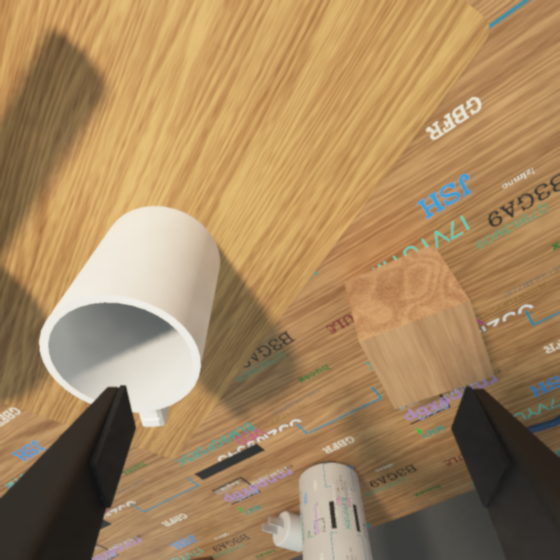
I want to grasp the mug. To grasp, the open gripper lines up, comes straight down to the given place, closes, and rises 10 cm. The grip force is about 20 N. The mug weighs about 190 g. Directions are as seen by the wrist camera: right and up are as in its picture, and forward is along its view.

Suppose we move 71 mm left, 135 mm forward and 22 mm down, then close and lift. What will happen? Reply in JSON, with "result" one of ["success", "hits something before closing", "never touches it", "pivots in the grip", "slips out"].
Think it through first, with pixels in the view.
Open fingertips: (88, 377) and (244, 377)
Their height above the table: 51 mm
Way in: clear.
The fingers overlap it by 27 mm from their tips.
Width at the pads: 13 mm
Once gripped, the pads press on it head-on.
Weight: about 190 g
Center of mass: (150, 304), 47 mm horizontally from the middle of where it's gripped
The pads can hold that.
Answer: {"result": "success"}
